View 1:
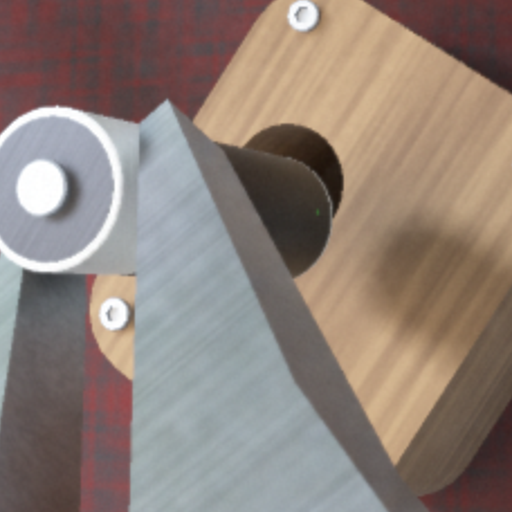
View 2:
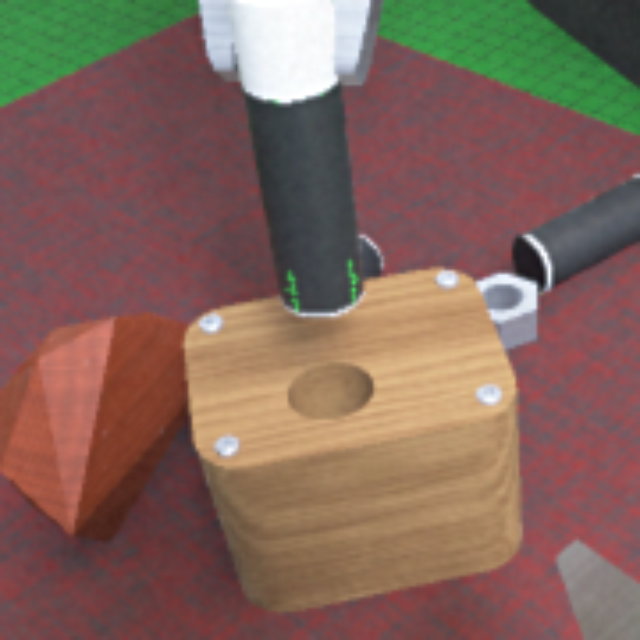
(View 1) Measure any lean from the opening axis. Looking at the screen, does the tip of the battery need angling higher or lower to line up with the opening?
Lower

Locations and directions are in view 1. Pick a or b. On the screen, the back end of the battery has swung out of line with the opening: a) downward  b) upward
a

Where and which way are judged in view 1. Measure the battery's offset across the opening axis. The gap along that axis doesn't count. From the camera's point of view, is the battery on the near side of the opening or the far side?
The near side.

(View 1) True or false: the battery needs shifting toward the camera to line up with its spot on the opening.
False

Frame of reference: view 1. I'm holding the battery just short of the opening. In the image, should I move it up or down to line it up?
up

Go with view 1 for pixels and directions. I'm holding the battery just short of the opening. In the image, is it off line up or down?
down

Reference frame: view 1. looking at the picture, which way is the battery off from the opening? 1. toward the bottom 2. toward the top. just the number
1
